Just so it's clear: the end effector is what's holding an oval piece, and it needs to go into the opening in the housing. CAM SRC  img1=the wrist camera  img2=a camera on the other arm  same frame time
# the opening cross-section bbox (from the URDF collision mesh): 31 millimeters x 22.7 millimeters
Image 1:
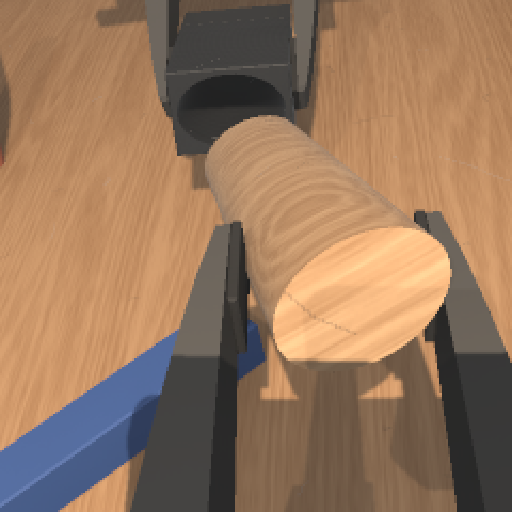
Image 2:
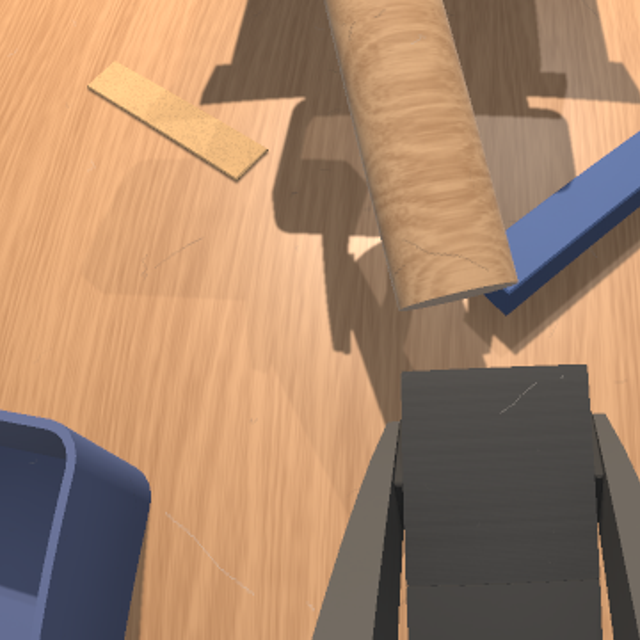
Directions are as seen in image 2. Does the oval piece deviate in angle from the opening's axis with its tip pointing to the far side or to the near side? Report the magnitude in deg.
Far side, 17°

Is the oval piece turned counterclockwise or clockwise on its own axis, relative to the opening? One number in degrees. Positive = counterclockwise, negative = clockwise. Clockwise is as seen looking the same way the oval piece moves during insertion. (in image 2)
+22

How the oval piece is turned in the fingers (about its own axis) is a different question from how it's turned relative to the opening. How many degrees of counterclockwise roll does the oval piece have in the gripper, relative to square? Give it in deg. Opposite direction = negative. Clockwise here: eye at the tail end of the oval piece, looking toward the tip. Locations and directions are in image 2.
+23

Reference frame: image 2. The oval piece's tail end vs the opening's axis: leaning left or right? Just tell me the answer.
Left

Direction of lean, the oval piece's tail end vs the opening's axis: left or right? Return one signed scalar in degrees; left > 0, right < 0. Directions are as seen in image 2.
+12

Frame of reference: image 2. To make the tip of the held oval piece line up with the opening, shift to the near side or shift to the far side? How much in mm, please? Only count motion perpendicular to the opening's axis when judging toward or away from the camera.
Near side, 3.8 mm

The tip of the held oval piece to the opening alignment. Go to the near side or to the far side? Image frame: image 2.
Near side

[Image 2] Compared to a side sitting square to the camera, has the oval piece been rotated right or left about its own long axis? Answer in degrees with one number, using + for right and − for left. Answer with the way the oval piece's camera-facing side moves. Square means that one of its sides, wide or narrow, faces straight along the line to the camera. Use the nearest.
+22
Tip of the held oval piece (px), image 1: [253, 155]
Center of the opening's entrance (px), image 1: [231, 111]
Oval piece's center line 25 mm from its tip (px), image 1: [267, 175]
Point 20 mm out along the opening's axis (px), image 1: [226, 143]
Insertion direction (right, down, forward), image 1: [-0.02, -0.58, 0.82]
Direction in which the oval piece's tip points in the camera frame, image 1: [-0.21, -0.30, 0.93]
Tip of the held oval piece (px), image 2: [459, 296]
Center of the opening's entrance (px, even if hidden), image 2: [494, 384]
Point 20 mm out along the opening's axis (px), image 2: [490, 291]
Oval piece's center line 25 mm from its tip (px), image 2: [431, 186]
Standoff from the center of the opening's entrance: 20.8 mm
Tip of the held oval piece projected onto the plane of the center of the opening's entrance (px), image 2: [462, 390]
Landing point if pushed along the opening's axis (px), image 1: [256, 121]

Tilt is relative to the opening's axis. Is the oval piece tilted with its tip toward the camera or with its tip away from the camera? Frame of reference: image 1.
It's tilted 19° with its tip away from the camera.

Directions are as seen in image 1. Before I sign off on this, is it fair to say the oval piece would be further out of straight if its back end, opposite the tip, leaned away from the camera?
No

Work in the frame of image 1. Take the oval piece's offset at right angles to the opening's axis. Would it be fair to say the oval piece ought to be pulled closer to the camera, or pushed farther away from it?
pulled
